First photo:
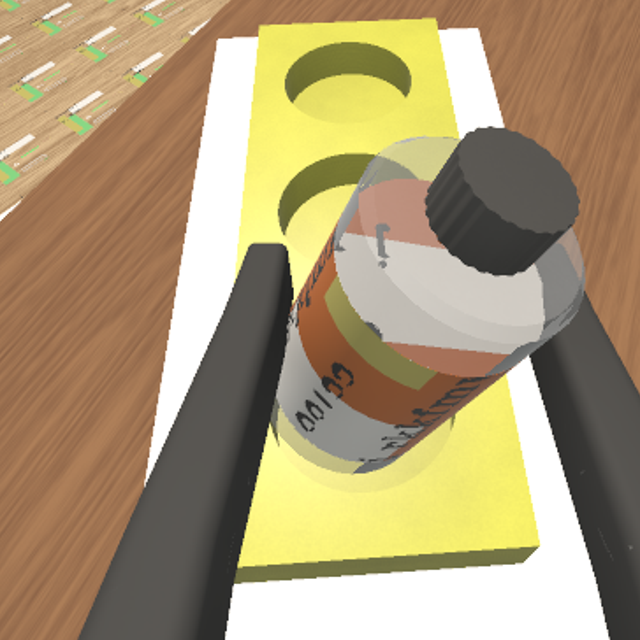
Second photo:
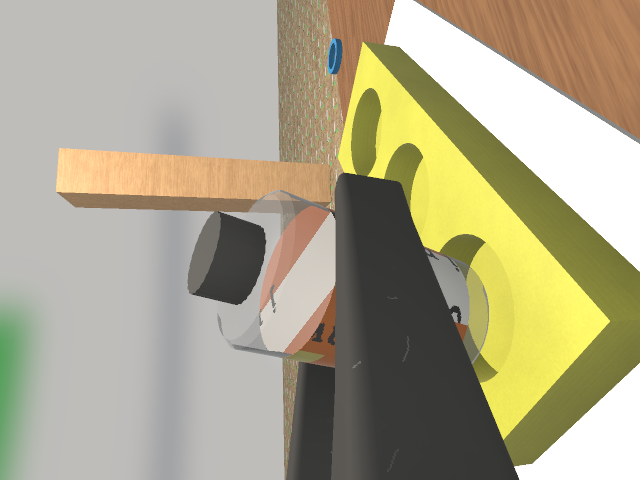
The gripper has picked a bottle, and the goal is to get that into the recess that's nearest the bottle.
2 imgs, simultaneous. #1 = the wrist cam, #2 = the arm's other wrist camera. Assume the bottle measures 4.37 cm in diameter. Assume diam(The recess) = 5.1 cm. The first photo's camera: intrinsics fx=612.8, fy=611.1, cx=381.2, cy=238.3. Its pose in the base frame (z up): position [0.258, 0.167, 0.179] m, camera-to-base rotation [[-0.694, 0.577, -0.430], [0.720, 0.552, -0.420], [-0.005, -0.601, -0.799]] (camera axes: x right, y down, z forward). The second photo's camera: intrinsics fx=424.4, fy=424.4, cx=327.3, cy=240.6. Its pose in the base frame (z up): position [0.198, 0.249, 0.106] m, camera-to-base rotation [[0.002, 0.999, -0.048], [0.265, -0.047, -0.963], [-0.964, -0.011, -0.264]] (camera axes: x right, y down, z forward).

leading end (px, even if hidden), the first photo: [344, 389]
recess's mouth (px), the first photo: [362, 394]
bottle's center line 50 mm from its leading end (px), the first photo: [426, 290]
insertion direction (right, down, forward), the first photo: [0.00, 0.60, 0.80]
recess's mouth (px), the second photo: [464, 306]
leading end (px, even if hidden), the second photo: [439, 320]
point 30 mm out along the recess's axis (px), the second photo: [384, 309]
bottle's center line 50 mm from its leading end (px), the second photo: [319, 285]
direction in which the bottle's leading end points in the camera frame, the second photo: [0.83, 0.29, 0.48]
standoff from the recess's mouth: 8.8 mm
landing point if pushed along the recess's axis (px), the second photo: [461, 319]
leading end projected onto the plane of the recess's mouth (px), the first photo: [345, 402]

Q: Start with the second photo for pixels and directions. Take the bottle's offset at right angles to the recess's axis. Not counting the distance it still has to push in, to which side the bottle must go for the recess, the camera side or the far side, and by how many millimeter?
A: To the camera side, 2.3 mm.

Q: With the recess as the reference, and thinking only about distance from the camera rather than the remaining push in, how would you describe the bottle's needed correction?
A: Closer to the camera

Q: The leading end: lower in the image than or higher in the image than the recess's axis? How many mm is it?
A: lower, 4.3 mm

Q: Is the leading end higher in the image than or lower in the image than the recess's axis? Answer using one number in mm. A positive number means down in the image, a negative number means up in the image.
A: 4.3

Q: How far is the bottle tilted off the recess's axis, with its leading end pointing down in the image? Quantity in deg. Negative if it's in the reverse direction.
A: 13

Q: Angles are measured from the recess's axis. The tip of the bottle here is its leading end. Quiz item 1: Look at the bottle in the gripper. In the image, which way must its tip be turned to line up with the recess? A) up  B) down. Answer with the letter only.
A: A

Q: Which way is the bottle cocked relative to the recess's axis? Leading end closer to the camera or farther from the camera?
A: farther

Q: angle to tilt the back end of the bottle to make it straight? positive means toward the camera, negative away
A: -17°
